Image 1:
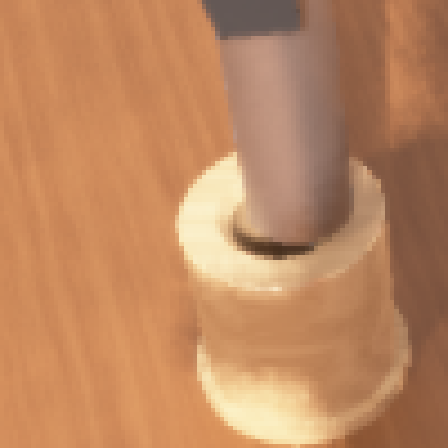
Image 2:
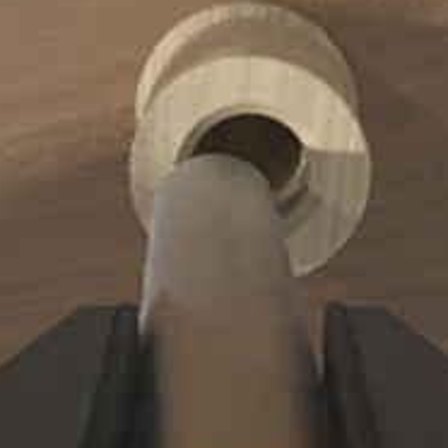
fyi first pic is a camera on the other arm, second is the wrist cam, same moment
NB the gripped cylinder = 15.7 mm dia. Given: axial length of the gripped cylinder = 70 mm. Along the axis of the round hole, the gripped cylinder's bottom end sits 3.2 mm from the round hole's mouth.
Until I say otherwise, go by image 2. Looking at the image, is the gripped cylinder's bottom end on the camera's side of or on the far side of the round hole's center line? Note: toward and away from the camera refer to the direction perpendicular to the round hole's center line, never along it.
far side
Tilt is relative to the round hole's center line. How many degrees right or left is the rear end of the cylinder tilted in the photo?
2.3° right.
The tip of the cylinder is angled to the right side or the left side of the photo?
It is angled to the left side.
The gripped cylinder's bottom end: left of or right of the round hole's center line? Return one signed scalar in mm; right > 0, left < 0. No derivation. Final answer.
-4.6
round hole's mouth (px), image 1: [281, 211]
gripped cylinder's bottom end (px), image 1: [302, 216]
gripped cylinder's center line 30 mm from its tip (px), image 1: [278, 51]
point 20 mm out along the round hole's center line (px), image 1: [265, 111]
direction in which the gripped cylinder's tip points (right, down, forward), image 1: [0.03, 0.67, 0.74]
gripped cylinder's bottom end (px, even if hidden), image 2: [214, 208]
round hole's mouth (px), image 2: [249, 176]
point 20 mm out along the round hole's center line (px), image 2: [252, 231]
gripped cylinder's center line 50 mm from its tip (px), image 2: [229, 414]
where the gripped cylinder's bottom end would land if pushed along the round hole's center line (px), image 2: [214, 200]
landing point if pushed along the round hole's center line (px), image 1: [304, 231]
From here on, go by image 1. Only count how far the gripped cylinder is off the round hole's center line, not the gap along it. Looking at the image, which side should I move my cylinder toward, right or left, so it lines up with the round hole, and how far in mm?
Left, 3.0 mm
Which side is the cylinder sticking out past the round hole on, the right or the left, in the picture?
right
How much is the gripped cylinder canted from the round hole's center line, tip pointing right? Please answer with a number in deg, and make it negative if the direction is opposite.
-0.1
